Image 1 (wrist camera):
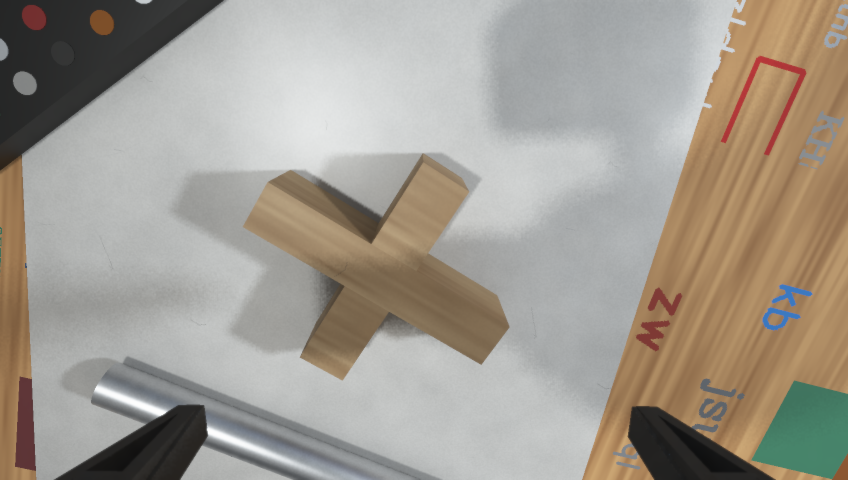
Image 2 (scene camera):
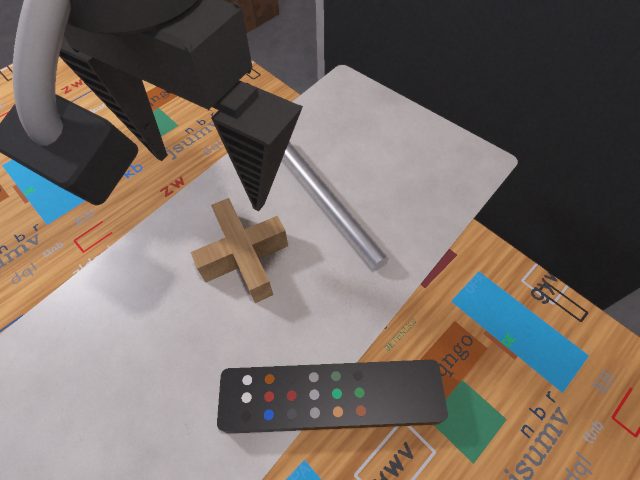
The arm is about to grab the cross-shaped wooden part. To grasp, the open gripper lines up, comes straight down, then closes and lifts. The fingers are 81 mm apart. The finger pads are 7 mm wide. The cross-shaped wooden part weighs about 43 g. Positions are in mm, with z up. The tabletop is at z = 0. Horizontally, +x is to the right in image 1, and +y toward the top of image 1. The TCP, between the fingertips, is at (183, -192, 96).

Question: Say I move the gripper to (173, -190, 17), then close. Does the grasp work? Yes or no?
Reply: Yes

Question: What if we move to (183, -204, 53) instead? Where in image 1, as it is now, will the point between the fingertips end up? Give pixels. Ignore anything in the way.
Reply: (419, 362)

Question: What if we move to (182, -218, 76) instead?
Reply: (416, 460)

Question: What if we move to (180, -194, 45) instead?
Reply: (410, 316)
